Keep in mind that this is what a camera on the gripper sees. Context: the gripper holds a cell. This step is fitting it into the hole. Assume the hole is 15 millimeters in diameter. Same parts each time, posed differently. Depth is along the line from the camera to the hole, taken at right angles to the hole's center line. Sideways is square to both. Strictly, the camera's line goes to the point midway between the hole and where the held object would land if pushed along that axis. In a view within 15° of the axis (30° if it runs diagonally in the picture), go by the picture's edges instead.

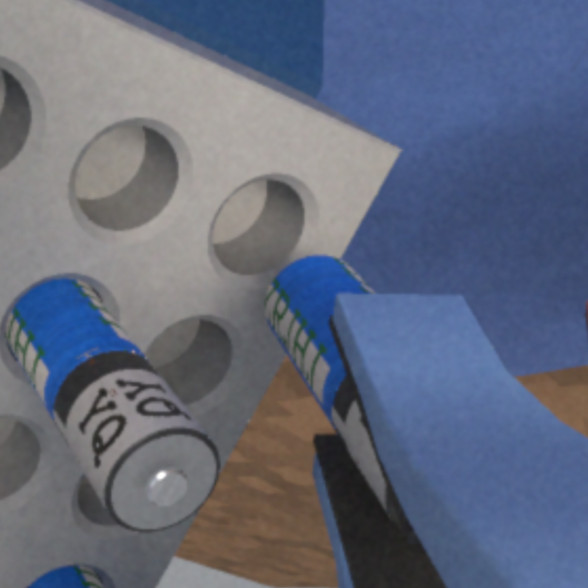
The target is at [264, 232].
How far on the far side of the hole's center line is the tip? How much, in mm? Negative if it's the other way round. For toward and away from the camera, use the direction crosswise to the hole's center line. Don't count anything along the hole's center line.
+8
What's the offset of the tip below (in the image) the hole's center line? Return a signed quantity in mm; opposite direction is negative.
+3
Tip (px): [313, 301]
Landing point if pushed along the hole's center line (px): [284, 276]
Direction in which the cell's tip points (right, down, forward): [-0.12, -0.40, 0.91]

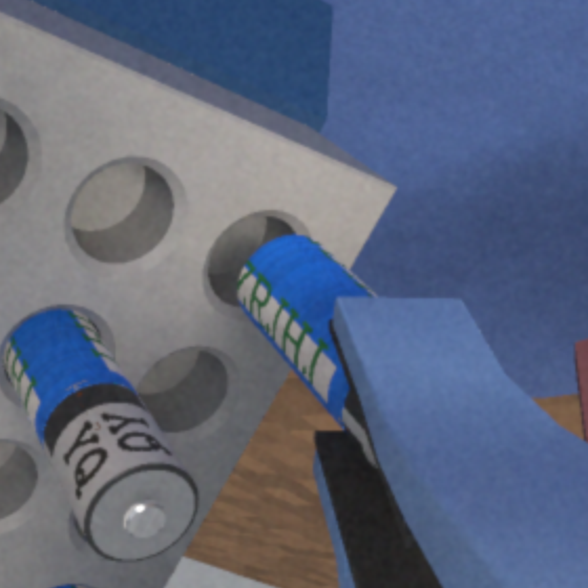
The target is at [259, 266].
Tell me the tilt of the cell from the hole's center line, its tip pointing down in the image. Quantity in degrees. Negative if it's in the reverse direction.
-1
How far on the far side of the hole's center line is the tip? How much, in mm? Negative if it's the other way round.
-1
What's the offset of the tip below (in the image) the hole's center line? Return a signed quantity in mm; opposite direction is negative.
-1
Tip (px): [283, 280]
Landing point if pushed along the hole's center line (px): [259, 256]
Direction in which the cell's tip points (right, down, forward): [-0.29, -0.48, 0.83]

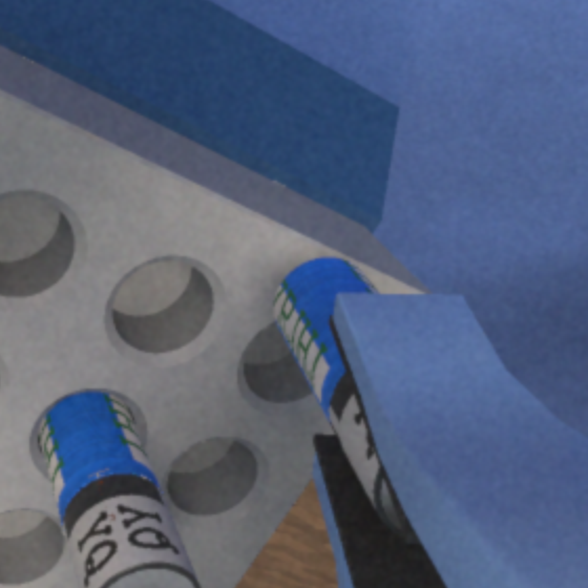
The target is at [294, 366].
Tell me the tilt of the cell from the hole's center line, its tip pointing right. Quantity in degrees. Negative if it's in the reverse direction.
+3
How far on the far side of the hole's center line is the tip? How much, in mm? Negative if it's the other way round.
-9
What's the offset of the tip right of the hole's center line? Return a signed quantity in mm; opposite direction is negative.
+9
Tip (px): [322, 303]
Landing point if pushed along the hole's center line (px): [313, 292]
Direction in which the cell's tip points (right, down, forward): [-0.07, -0.40, 0.91]

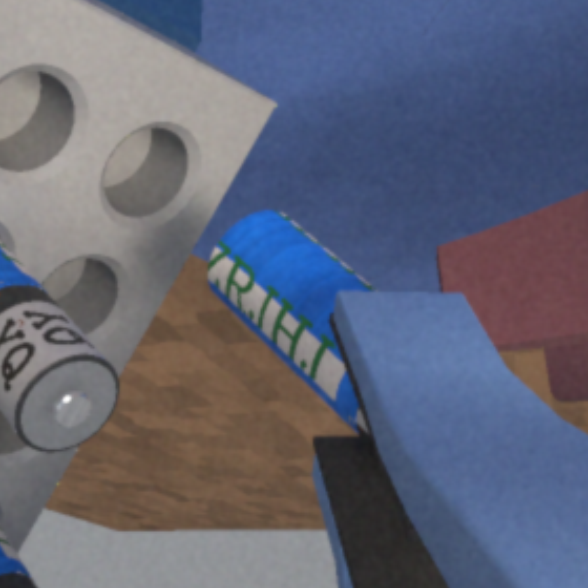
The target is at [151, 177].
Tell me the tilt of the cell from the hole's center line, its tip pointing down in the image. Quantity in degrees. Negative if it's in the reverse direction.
-2
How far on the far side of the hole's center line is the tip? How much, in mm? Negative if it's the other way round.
0
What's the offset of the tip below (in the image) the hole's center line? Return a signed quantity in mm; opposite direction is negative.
0
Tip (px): [250, 255]
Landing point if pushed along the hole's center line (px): [153, 176]
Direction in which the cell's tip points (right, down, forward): [-0.48, -0.56, 0.67]

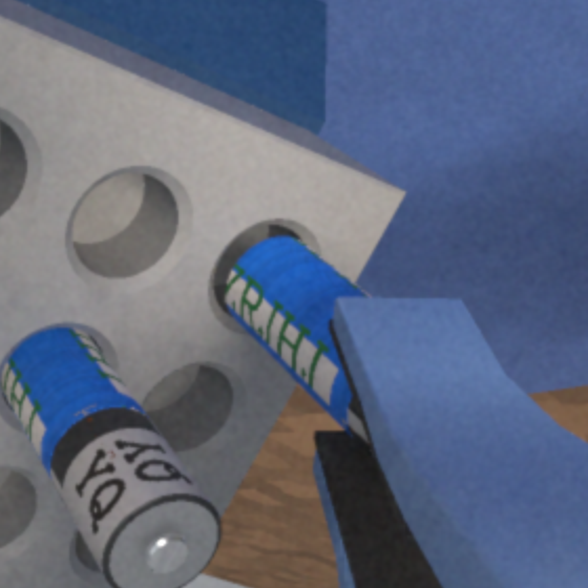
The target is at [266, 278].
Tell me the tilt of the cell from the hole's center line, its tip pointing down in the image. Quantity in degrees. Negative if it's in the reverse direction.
0
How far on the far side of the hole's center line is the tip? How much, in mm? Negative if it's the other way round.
0
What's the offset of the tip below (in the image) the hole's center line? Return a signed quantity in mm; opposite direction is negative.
0
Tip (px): [270, 282]
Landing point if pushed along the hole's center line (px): [266, 278]
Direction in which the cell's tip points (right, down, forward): [-0.36, -0.47, 0.81]

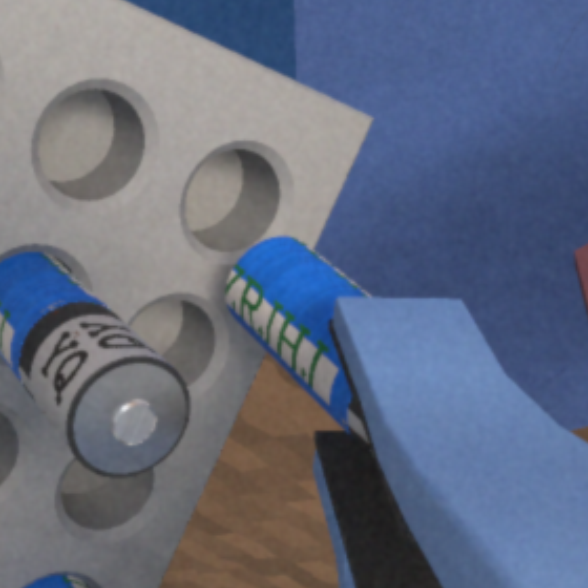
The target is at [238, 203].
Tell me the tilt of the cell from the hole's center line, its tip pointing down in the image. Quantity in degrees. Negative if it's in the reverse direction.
-6
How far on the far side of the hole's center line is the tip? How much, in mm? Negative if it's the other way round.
+7
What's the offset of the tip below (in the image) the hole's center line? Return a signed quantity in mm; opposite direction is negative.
+7
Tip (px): [270, 282]
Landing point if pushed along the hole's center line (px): [248, 268]
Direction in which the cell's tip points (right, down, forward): [-0.36, -0.47, 0.81]
